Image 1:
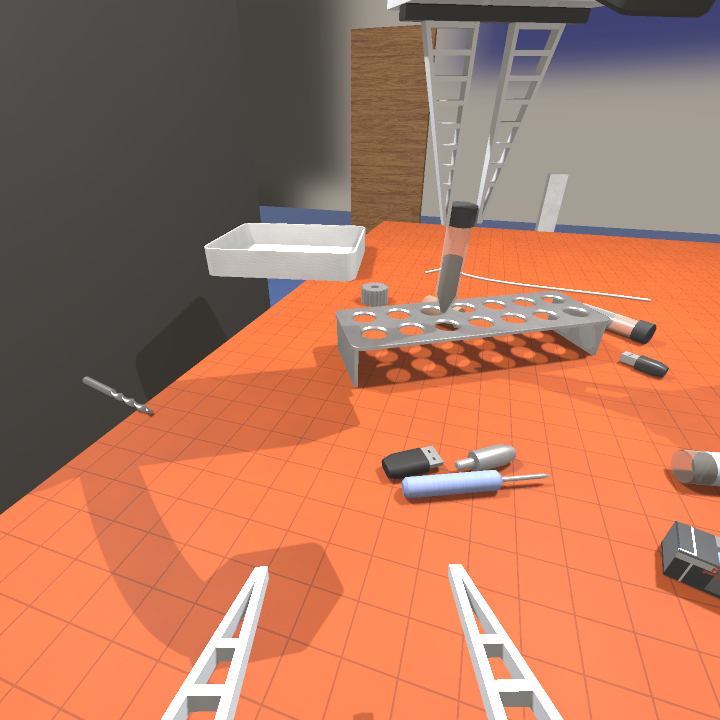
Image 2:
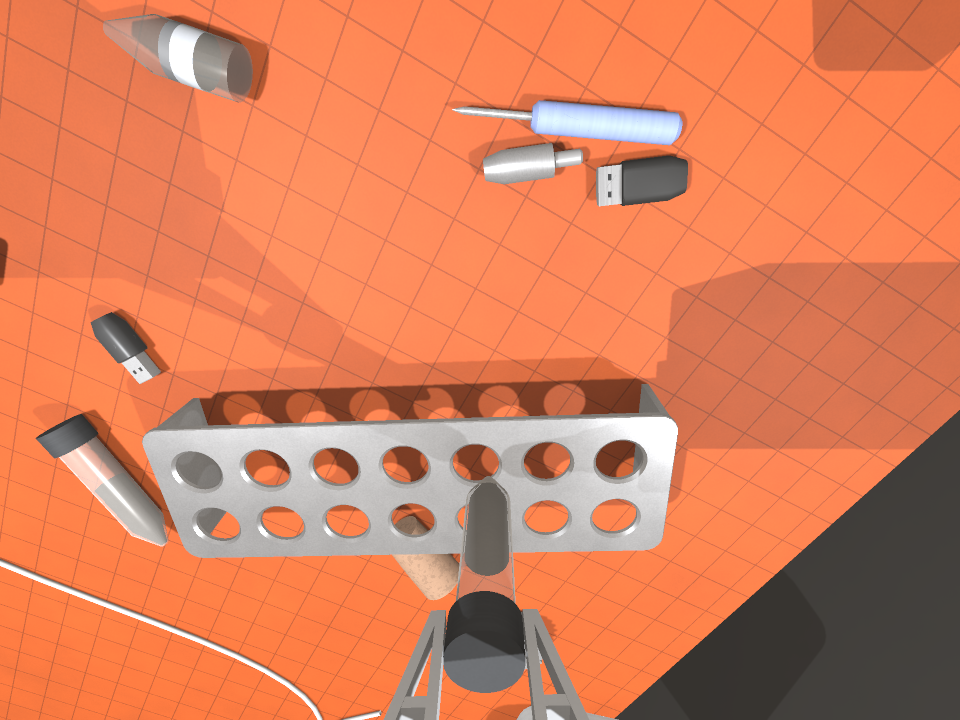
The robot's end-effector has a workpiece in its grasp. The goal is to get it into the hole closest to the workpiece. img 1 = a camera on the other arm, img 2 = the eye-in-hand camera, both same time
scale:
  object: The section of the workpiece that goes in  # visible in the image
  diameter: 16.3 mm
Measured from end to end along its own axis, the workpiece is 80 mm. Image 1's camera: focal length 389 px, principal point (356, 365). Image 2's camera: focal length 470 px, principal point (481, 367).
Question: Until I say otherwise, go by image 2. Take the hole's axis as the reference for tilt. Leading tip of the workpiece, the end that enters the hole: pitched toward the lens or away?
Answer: Away

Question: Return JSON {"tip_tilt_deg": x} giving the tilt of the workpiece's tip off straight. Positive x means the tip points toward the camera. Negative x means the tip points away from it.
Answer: {"tip_tilt_deg": -6}

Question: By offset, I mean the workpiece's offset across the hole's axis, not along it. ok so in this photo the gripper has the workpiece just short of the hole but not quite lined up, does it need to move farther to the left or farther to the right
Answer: farther to the left

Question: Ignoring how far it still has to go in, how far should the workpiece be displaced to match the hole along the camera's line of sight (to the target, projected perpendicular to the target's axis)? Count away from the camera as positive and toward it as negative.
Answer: +1.6 mm

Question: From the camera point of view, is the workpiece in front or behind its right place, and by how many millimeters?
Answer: In front, 1.6 mm

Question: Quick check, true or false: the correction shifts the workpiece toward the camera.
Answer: False
